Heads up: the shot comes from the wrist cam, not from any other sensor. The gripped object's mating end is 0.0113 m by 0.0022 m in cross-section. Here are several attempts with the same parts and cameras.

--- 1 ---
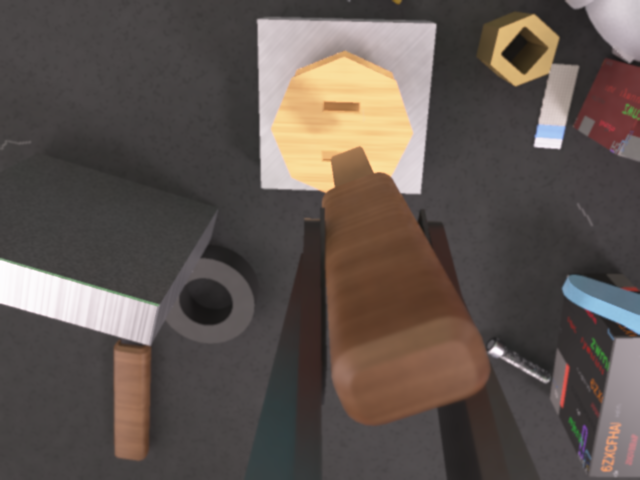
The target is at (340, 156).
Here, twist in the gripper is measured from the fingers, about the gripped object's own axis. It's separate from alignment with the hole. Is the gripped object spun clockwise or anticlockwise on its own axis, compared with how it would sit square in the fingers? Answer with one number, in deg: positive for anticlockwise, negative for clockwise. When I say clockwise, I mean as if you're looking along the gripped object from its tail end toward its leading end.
22
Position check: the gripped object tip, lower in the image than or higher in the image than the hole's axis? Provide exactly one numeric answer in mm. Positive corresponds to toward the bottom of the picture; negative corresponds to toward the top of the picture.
-3.8
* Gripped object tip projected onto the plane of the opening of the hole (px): (346, 146)

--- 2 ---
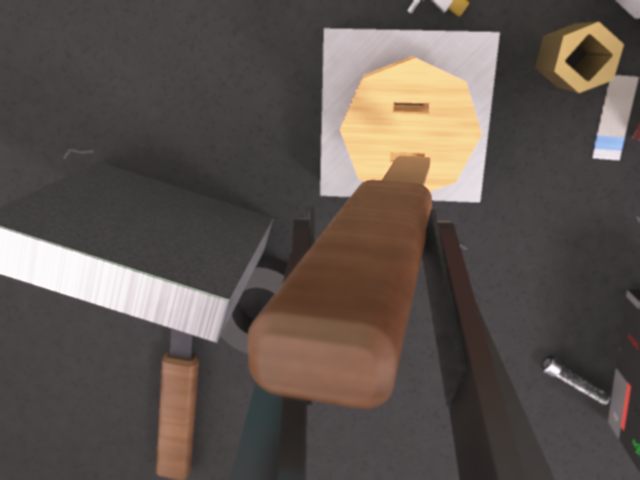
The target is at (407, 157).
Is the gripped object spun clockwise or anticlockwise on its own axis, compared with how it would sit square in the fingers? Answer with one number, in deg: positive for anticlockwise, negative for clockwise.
0
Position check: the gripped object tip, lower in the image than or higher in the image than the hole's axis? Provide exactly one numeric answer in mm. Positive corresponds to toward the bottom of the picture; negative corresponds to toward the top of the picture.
-2.3
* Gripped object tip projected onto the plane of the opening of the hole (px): (412, 151)

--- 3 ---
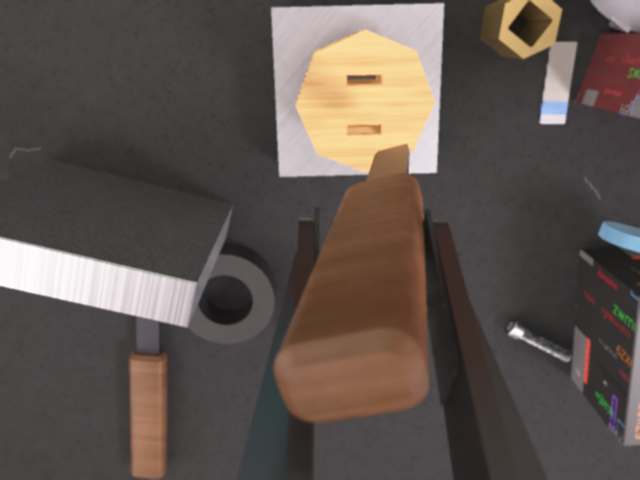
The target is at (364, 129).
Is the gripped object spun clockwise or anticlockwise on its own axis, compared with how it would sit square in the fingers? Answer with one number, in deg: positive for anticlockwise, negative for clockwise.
18
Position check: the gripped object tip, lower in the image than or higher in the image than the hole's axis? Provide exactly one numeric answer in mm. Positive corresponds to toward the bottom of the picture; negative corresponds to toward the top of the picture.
3.8
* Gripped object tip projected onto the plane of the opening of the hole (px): (386, 139)

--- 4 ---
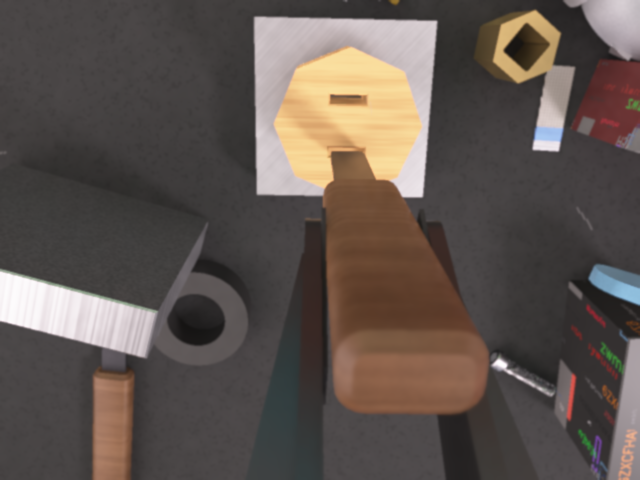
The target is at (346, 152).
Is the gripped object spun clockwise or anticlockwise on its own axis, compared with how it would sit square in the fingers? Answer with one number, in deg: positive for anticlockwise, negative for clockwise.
0
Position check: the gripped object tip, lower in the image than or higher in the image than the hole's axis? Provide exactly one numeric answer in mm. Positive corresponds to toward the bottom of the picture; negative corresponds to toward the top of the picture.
0.0
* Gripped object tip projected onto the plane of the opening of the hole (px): (346, 152)

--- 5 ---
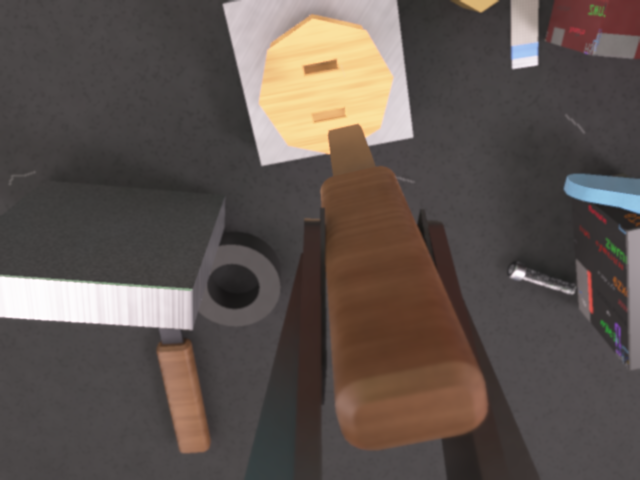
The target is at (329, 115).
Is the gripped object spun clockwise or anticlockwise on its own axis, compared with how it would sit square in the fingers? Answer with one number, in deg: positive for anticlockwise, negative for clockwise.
14
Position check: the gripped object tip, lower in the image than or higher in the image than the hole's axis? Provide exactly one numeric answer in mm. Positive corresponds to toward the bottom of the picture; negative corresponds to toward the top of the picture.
-0.8
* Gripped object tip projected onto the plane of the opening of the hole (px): (340, 112)

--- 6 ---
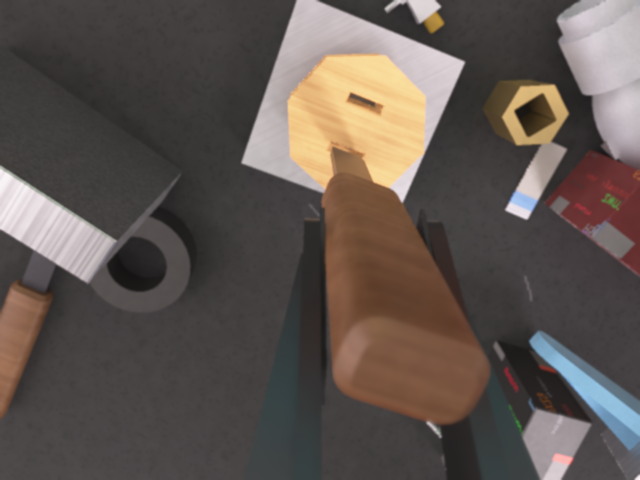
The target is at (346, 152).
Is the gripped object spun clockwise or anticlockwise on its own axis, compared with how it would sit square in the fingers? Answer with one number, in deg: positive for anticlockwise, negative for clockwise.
-20
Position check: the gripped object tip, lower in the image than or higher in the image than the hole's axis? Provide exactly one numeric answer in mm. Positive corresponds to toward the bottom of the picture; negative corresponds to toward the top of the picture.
-0.2
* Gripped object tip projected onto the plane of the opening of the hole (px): (345, 151)

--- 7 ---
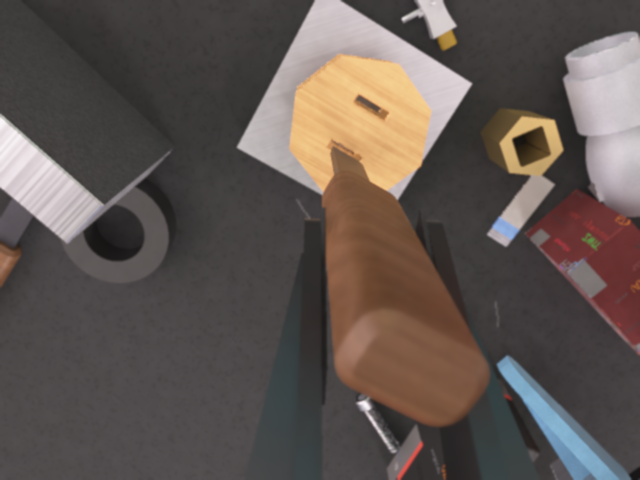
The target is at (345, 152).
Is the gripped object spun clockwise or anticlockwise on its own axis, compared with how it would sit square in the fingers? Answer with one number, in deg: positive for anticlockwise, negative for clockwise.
-29
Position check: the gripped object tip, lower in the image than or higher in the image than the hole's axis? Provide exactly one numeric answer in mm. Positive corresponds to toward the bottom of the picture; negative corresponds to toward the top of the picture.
0.1
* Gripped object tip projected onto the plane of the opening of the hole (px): (344, 152)

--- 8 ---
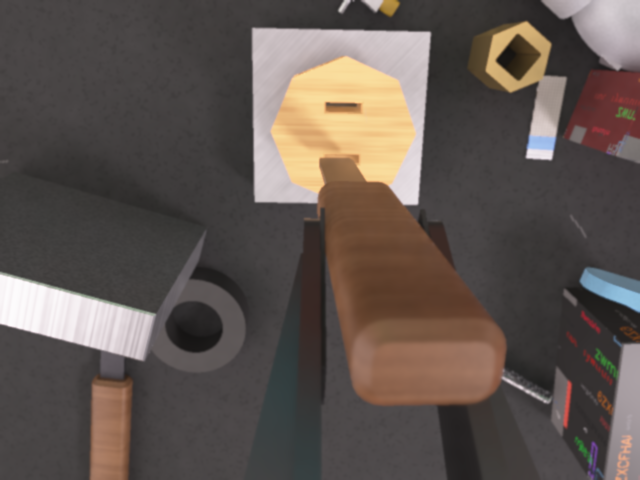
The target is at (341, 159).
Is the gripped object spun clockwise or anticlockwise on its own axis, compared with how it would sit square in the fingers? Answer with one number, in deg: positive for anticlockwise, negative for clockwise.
0
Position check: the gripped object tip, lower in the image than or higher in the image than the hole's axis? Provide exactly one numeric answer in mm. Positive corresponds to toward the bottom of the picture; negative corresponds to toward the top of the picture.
-0.7
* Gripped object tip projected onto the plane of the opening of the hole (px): (333, 157)
